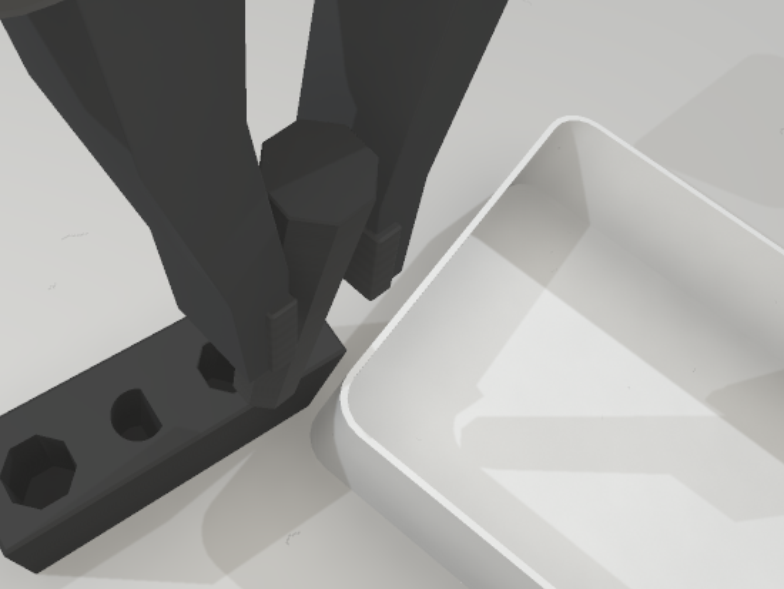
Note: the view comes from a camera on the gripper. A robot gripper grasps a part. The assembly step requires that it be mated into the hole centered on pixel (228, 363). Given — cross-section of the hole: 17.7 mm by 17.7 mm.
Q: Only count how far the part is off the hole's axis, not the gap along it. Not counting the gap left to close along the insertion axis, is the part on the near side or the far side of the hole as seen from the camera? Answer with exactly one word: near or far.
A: near
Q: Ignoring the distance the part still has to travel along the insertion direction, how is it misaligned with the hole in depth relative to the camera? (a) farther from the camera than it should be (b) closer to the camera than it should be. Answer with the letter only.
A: b
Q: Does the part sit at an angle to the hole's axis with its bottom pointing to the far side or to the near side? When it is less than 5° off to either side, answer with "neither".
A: neither
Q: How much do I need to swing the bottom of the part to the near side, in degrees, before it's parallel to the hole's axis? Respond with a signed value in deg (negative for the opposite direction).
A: 4
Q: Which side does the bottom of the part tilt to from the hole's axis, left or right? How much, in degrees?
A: Right, 3°
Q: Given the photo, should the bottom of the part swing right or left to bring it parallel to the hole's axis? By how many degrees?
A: Left, 3°
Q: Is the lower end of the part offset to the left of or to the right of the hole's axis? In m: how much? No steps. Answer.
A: Right, 0.0115 m
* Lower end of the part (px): [264, 377]
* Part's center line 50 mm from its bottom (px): [281, 312]
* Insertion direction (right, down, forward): [-0.13, 0.41, 0.90]
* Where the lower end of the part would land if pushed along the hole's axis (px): [254, 401]
